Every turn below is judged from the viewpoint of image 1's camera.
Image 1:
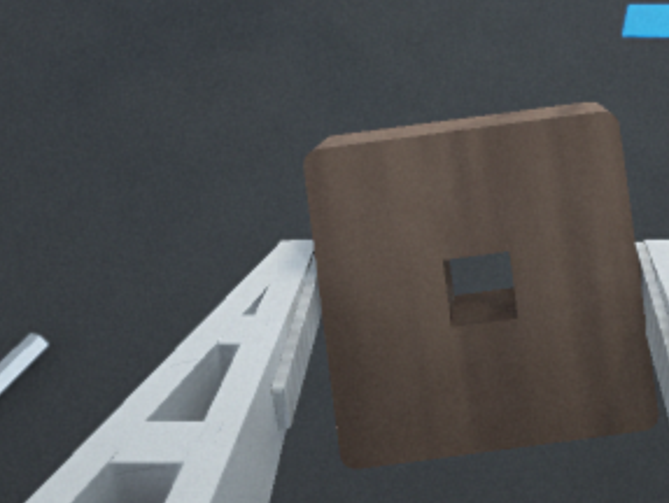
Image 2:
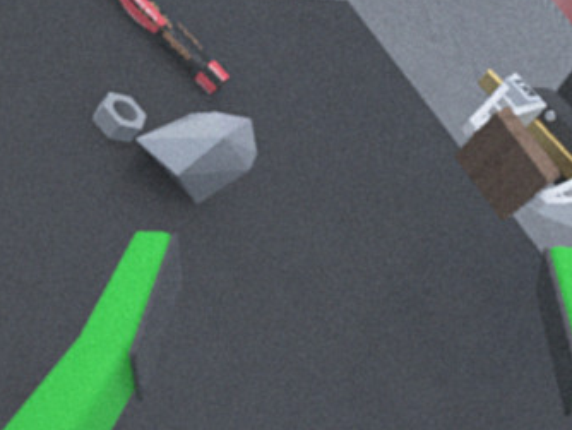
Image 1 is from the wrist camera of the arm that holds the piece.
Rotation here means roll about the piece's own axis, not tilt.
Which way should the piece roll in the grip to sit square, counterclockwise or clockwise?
clockwise

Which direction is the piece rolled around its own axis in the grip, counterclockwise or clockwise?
counterclockwise

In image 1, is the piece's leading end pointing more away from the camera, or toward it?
away
